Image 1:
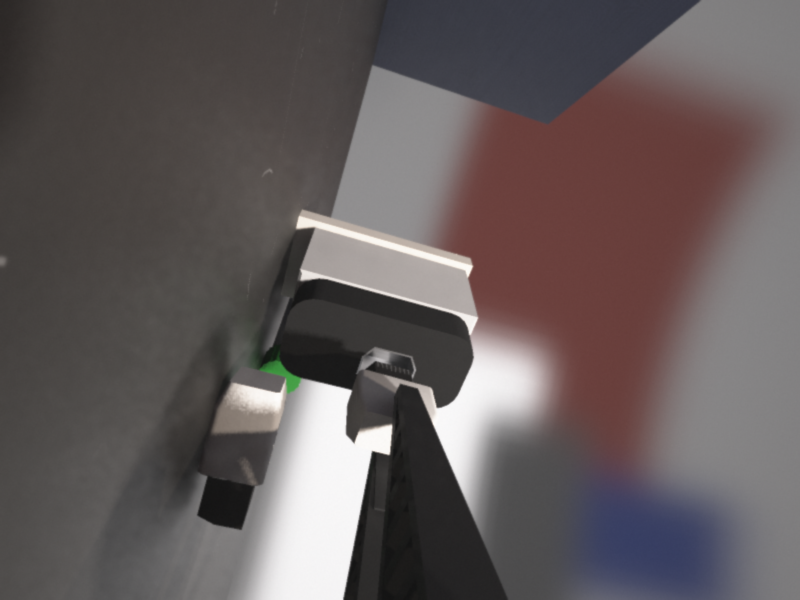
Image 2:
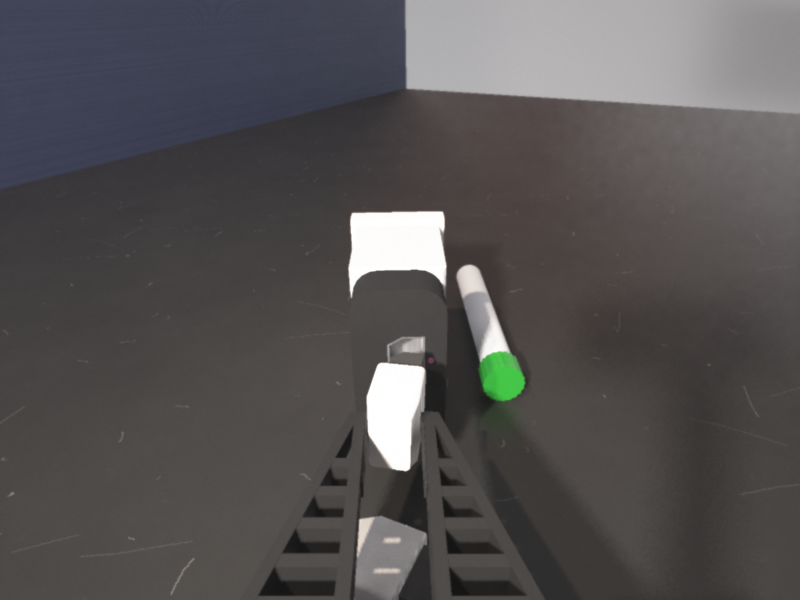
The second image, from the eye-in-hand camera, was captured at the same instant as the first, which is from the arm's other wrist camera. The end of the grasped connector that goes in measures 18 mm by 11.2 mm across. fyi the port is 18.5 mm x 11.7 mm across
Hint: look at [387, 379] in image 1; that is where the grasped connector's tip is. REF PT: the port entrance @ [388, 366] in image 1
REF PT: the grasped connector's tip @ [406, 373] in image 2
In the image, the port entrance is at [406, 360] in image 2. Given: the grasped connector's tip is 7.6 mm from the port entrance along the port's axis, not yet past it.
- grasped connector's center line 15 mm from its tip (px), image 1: [389, 402]
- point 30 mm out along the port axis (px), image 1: [386, 423]
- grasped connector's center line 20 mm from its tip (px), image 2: [397, 411]
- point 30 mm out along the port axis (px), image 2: [407, 417]
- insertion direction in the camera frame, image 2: [-0.01, -0.48, 0.88]
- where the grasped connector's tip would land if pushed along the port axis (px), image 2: [406, 360]
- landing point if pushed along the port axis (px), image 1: [388, 366]

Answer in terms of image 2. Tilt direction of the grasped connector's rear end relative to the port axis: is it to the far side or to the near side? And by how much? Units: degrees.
near side, 1°

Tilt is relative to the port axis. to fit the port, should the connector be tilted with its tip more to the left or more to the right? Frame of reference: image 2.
left

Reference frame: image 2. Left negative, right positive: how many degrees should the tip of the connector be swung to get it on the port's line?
-9°

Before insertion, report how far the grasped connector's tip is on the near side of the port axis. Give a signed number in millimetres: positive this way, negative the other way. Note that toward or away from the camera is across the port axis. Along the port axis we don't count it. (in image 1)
0
